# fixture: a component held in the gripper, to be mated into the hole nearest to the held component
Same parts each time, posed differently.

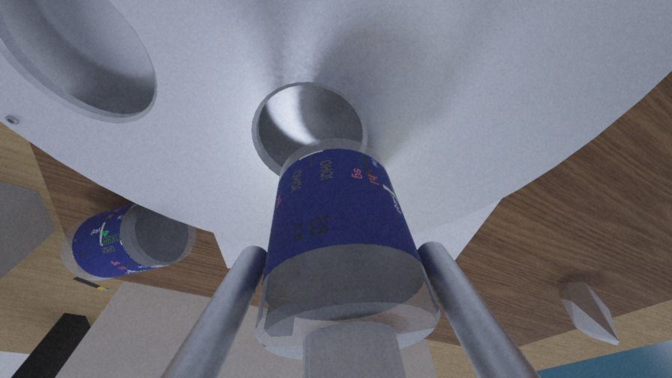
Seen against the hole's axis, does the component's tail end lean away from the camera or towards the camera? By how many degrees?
1° away
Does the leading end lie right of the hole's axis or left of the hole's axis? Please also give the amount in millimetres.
14 mm right
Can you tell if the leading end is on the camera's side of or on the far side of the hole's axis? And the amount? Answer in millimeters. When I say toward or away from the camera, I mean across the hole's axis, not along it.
13 mm to the far side
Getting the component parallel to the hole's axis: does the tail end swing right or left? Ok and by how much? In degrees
4° left
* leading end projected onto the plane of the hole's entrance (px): (333, 164)
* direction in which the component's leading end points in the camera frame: [-0.08, -0.67, 0.74]

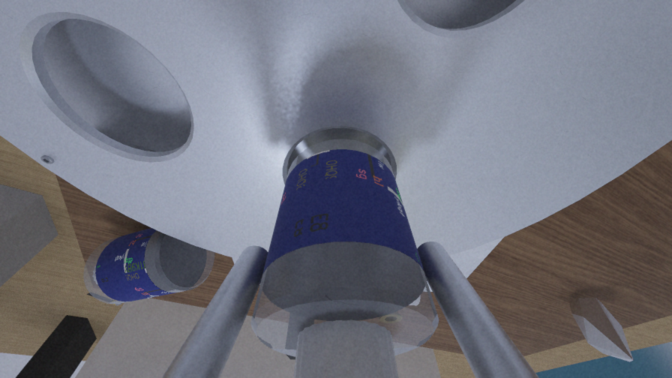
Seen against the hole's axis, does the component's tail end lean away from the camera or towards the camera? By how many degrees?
0°
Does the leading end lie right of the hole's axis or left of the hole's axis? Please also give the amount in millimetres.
0 mm
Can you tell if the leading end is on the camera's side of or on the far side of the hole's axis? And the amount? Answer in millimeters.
0 mm
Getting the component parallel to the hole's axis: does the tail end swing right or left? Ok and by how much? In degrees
0°
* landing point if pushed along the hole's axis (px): (340, 178)
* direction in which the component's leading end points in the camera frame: [0.00, -0.66, 0.76]

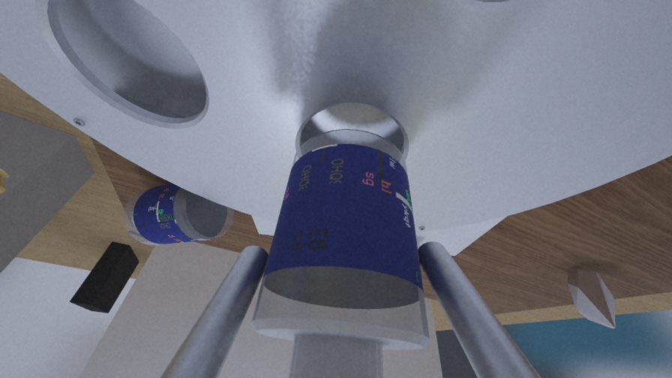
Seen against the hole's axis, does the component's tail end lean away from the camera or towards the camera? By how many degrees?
1° away
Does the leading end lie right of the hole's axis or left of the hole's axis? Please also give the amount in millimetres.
0 mm
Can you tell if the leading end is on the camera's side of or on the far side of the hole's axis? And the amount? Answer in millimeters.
3 mm to the camera's side
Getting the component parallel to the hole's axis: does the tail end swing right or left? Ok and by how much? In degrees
0°
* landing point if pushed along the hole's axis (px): (350, 149)
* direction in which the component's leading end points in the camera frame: [0.08, -0.80, 0.60]

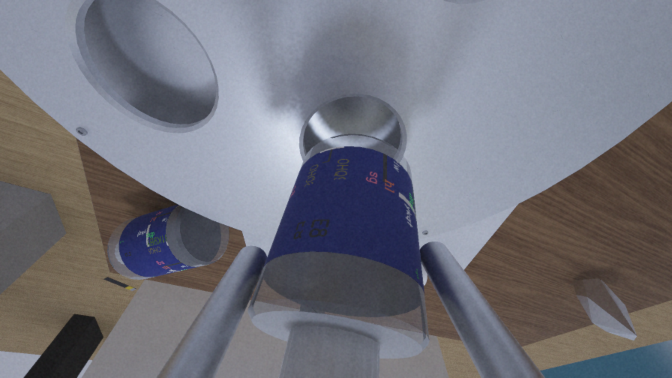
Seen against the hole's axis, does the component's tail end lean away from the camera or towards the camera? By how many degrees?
5° away
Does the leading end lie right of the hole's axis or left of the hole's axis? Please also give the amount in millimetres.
0 mm
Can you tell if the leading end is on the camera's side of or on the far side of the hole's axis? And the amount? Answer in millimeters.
4 mm to the far side
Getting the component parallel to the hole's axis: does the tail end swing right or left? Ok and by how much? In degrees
9° right
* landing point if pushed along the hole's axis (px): (352, 153)
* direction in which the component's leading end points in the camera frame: [0.15, -0.72, 0.67]

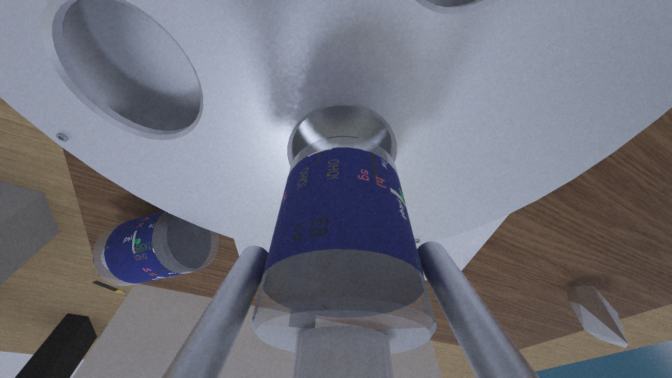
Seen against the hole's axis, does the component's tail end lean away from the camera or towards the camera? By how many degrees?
4° away
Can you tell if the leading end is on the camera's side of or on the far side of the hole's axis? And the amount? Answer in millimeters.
3 mm to the far side
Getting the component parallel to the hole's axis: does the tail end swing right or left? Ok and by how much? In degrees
2° right
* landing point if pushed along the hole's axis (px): (342, 161)
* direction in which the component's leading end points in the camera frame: [0.02, -0.70, 0.71]

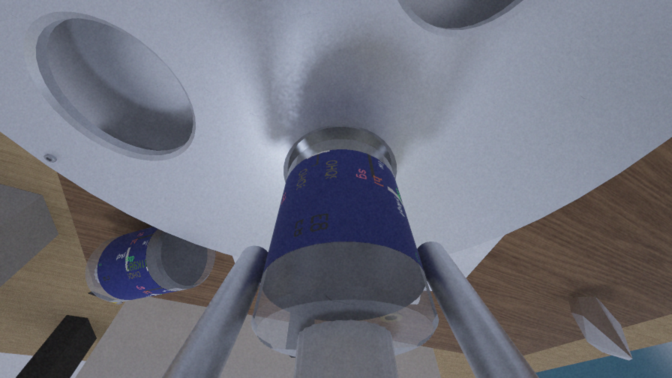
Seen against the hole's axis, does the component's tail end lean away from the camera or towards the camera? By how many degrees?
0°
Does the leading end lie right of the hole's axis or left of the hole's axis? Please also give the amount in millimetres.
0 mm
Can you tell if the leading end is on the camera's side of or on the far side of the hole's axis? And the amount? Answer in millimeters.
0 mm
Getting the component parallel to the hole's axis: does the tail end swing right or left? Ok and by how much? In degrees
0°
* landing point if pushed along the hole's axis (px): (340, 177)
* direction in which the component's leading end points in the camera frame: [0.00, -0.66, 0.76]

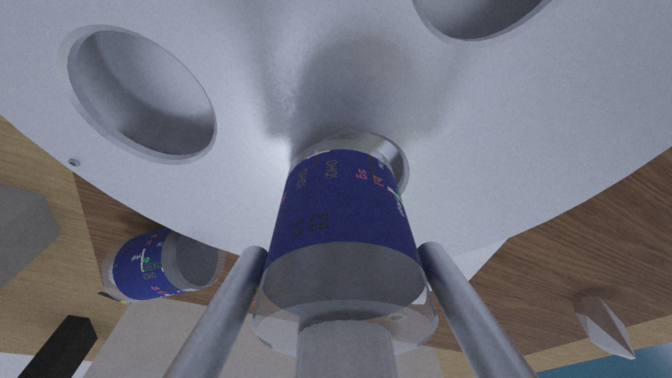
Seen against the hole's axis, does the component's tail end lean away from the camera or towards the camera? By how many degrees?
0°
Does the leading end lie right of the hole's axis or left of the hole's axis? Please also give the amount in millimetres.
8 mm left
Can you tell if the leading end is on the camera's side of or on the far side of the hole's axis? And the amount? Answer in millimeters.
4 mm to the camera's side
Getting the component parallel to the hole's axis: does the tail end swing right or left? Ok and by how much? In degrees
0°
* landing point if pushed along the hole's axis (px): (340, 175)
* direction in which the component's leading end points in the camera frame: [0.00, -0.66, 0.76]

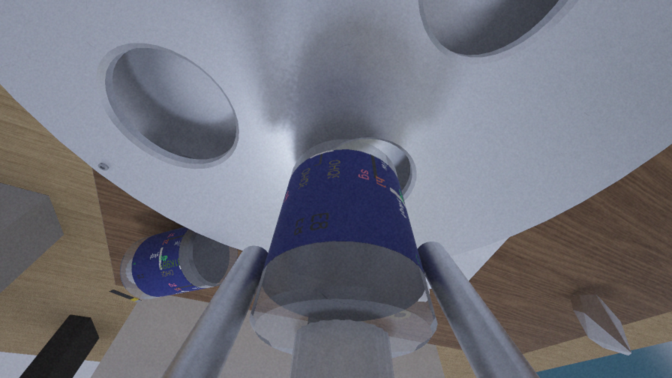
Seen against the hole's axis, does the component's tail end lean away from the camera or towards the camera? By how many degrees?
0°
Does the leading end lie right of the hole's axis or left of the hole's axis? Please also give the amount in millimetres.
11 mm left
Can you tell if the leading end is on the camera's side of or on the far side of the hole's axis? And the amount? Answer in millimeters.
12 mm to the camera's side
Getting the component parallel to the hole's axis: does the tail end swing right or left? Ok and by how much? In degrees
2° right
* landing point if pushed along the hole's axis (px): (343, 169)
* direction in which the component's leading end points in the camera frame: [0.03, -0.65, 0.76]
